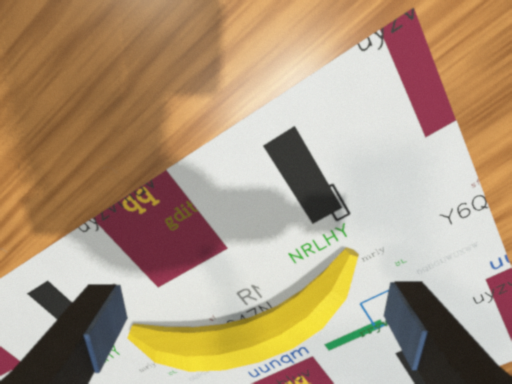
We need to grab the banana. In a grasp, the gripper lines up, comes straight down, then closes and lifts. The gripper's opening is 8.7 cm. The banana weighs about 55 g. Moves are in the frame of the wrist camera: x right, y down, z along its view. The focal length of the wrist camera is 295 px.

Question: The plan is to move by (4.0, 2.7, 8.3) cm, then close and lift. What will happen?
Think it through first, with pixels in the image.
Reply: Open fingertips: (250, 294) and (392, 293)
Their height above the table: 0.5 cm
Way in: clear.
The fingers overlap it by 1.8 cm from their tips.
Width at the pads: 3.2 cm
Once gripped, the pads press on it about 5° from head-on.
Weight: about 55 g
Center of mass: (250, 329), 4.4 cm horizontally from the middle of where it's gripped
The pads can hold that.
Answer: It's held firmly, and lifts cleanly.

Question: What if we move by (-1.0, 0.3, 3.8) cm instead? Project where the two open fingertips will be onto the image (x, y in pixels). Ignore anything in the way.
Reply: (138, 277) and (327, 276)

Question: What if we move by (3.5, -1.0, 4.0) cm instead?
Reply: (237, 248) and (423, 247)

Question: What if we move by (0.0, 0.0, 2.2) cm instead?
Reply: (148, 281) and (361, 279)

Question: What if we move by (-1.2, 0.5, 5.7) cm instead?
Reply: (150, 270) and (315, 268)

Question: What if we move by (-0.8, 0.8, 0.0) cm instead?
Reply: (101, 325) and (362, 322)

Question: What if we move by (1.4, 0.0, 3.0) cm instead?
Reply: (188, 275) and (388, 274)
